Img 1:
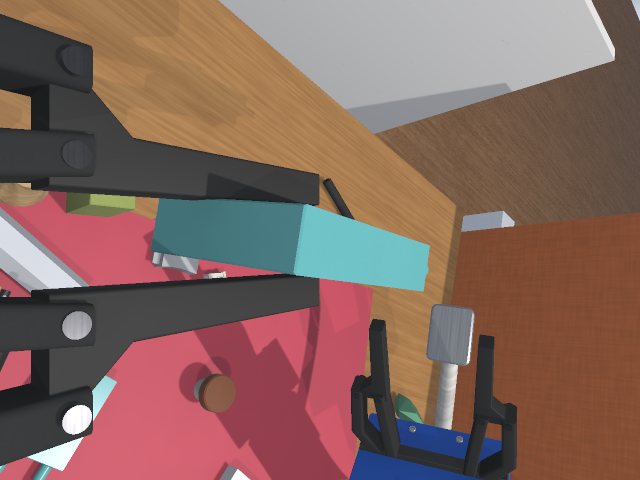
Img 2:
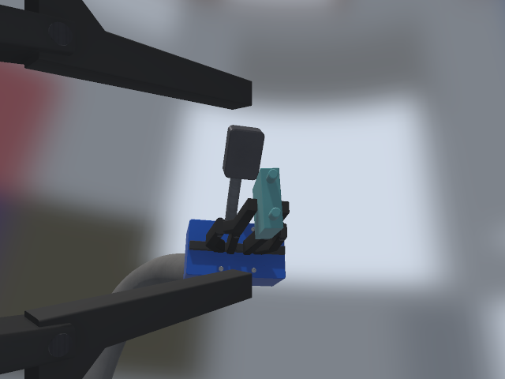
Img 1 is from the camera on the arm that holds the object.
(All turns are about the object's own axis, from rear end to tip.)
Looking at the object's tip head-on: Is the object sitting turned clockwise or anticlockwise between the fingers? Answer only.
Anticlockwise
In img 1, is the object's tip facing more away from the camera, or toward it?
Away
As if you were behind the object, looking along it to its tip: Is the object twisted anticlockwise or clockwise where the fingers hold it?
Clockwise
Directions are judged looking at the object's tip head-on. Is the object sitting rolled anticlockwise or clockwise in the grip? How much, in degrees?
Anticlockwise, 5°
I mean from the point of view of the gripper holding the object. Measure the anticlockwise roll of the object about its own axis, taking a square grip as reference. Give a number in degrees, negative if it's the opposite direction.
-5
